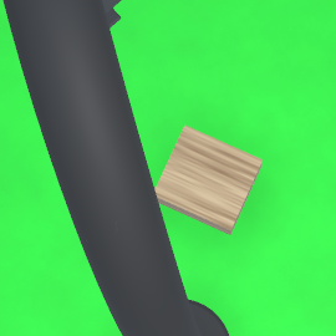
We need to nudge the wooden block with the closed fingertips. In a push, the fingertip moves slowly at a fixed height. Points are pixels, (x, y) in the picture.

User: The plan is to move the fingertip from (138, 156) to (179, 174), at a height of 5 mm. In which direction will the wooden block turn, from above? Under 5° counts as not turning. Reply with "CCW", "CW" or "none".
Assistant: none
